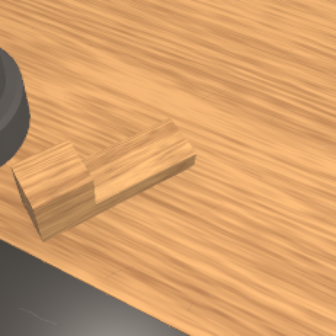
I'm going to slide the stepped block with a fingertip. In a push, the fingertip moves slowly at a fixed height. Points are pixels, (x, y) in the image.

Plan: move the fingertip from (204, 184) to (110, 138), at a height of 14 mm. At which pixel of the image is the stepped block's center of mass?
(89, 180)

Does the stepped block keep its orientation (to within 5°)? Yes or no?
No
